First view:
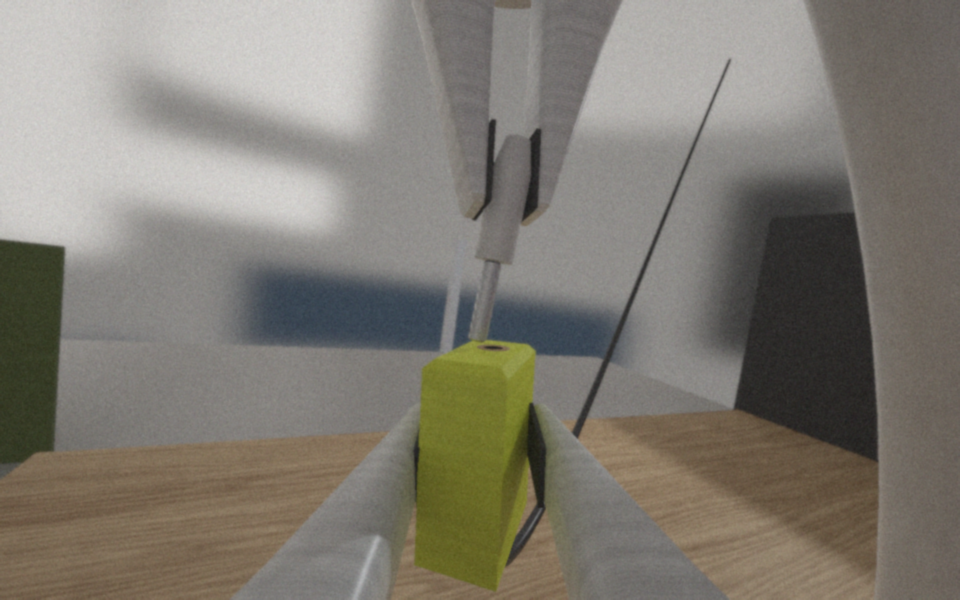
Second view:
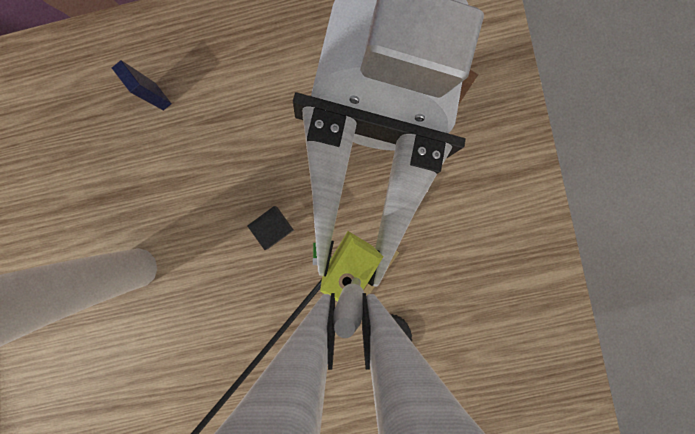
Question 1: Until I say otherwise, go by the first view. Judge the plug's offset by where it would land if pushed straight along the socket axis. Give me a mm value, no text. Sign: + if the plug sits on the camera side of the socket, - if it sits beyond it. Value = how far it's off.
1.3
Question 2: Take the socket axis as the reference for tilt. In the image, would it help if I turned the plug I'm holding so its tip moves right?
Yes
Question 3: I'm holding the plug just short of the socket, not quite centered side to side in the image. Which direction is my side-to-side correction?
Rightward.
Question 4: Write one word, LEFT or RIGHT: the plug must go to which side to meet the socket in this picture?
RIGHT
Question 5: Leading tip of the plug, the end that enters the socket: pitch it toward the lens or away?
Away
